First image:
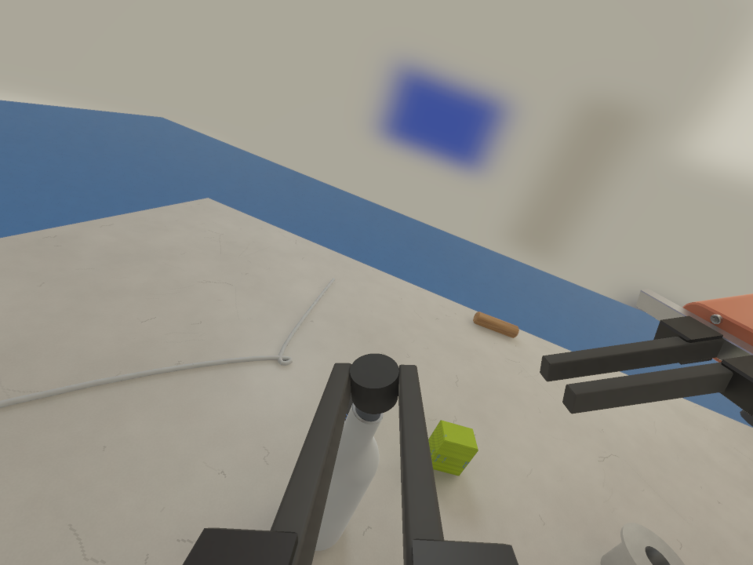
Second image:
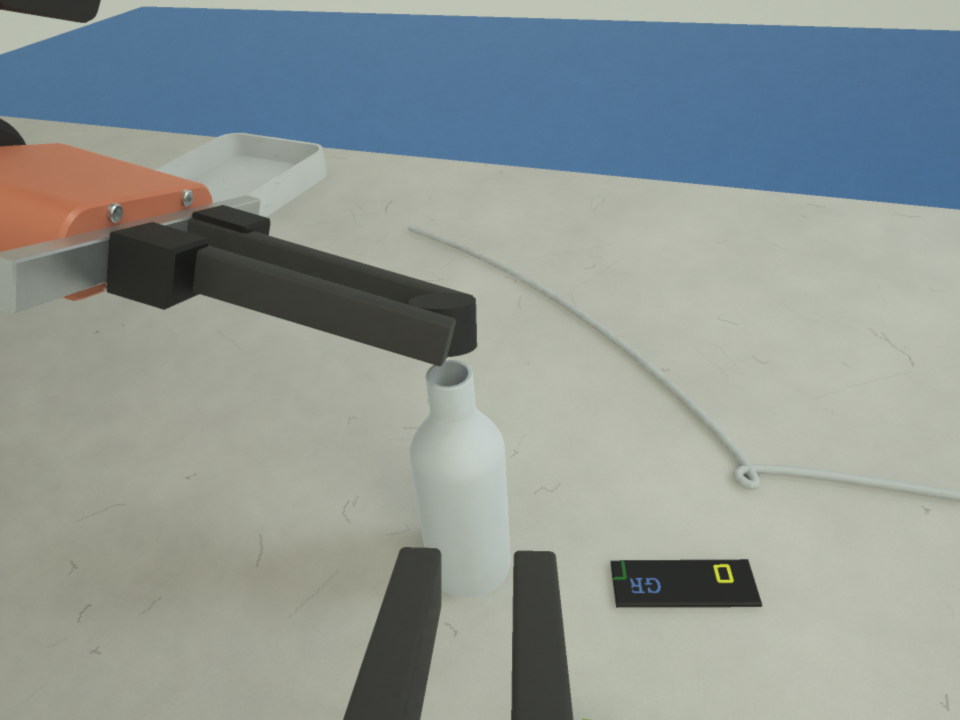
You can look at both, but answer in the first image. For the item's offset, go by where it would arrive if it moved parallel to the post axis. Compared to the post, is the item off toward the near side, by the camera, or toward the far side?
Toward the near side, 1 mm.

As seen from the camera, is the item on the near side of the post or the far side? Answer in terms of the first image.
near

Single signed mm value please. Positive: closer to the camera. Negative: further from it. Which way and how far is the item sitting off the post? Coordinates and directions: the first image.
1

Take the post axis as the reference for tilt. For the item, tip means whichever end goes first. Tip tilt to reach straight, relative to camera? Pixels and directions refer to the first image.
7° toward the camera.

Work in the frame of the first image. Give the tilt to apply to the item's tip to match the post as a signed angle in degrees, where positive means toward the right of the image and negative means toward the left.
-18°

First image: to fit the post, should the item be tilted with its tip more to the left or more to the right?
left
